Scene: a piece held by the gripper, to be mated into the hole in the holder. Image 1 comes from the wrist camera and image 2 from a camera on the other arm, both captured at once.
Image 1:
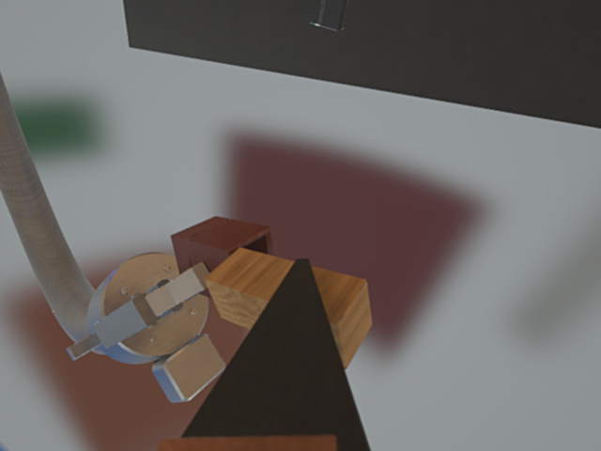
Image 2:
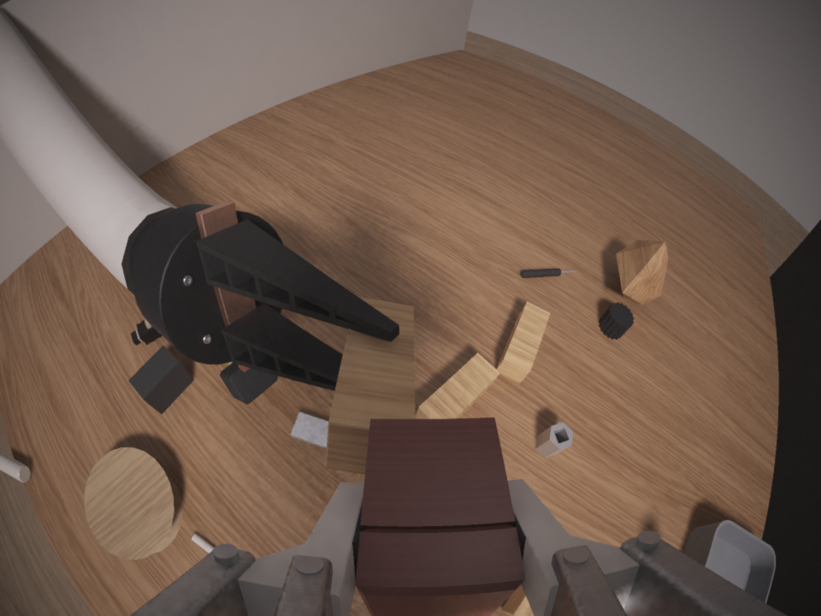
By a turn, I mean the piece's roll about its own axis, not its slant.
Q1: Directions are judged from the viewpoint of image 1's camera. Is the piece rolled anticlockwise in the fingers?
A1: Yes
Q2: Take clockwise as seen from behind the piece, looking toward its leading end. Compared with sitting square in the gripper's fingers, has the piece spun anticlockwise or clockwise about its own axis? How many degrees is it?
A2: Anticlockwise, 12°
